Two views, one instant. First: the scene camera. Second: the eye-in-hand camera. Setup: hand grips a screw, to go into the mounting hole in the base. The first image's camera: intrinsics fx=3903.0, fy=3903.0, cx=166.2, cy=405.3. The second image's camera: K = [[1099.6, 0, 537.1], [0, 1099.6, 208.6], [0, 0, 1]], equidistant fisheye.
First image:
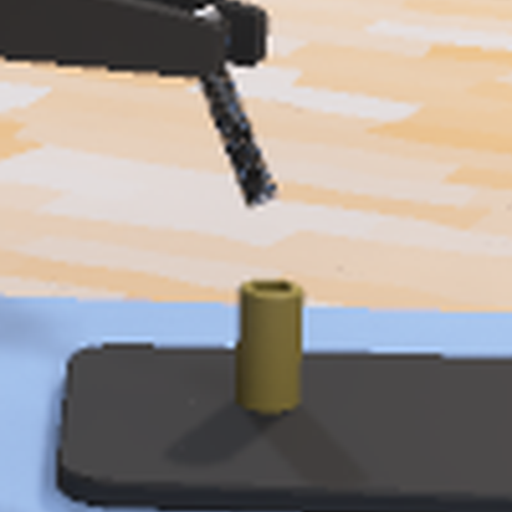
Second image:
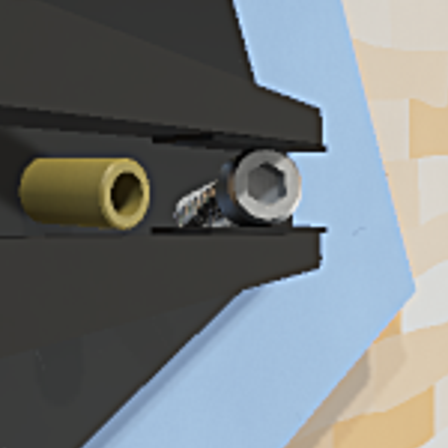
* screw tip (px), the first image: [262, 200]
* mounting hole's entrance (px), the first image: [271, 286]
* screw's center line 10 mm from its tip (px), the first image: [236, 133]
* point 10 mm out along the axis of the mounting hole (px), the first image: [274, 216]
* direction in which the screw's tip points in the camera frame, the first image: [0.36, 0.93, -0.10]
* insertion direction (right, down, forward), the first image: [-0.03, 0.95, 0.31]
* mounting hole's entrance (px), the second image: [127, 194]
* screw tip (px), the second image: [194, 215]
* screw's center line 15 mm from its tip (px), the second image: [230, 199]
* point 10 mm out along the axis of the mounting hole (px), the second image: [183, 196]
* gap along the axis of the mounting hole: 12.6 mm
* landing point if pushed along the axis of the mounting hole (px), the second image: [121, 211]
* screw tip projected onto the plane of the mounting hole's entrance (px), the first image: [259, 289]
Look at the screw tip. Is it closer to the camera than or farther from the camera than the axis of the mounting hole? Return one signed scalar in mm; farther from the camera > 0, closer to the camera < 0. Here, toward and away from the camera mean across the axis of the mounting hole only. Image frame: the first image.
-1.5
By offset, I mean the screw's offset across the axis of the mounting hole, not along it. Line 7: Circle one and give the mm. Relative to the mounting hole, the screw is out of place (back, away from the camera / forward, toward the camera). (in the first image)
Forward, toward the camera, 1.5 mm
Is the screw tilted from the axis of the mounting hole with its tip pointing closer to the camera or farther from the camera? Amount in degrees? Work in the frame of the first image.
24.3 degrees closer
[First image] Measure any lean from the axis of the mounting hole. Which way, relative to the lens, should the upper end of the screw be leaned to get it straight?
Toward the lens
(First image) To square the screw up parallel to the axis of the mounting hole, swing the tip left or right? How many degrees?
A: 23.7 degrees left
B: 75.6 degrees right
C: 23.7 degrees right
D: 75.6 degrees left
A
